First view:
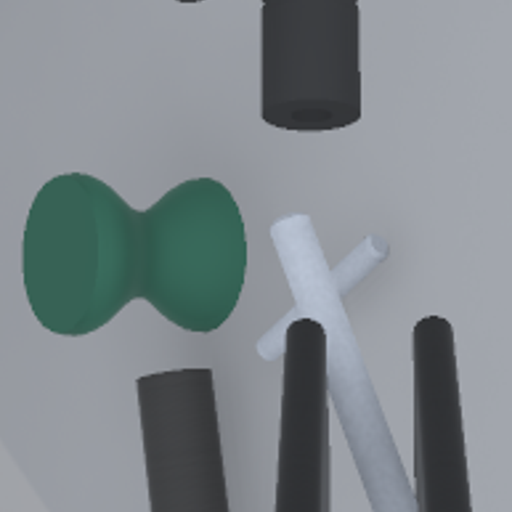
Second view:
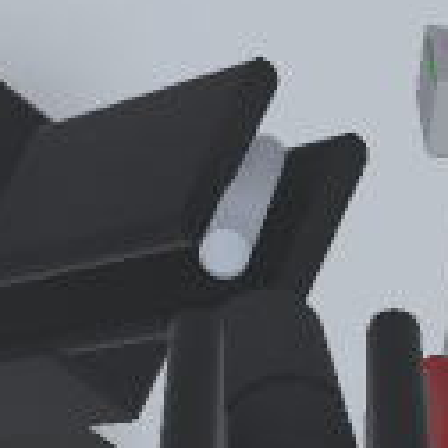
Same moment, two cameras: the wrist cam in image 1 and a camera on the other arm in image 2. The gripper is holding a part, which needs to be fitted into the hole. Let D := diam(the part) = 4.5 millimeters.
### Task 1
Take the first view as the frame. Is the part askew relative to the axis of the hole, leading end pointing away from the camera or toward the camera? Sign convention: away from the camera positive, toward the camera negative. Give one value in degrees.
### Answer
0.9

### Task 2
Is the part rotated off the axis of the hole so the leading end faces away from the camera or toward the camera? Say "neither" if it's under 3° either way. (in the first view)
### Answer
neither

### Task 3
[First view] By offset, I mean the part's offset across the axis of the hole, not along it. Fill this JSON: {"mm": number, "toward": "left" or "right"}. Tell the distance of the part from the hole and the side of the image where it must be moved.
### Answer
{"mm": 2.7, "toward": "right"}

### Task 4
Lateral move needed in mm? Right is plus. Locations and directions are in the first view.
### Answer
2.7 mm

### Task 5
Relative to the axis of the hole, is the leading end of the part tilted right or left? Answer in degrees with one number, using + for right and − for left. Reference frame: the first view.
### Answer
-19.5
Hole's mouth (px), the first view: (311, 115)
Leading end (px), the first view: (287, 218)
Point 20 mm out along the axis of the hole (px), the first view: (313, 297)
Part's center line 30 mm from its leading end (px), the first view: (388, 488)
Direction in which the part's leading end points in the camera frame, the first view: [-0.35, -0.88, 0.32]
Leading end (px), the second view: (223, 255)
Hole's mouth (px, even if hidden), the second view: (261, 344)
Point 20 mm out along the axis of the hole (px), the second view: (232, 224)
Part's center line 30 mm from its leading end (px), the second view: (259, 166)
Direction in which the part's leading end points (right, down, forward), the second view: [-0.09, 0.19, -0.98]
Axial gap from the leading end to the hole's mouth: 11.4 mm
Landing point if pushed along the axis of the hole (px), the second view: (239, 326)
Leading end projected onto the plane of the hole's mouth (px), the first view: (286, 116)

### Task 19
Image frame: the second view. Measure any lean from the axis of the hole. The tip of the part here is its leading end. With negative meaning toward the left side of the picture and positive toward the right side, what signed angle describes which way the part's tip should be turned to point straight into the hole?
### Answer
+10.8°

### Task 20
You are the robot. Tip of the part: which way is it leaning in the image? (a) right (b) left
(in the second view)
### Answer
b

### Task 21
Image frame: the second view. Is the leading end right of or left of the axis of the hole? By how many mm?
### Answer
Left, 1.4 mm
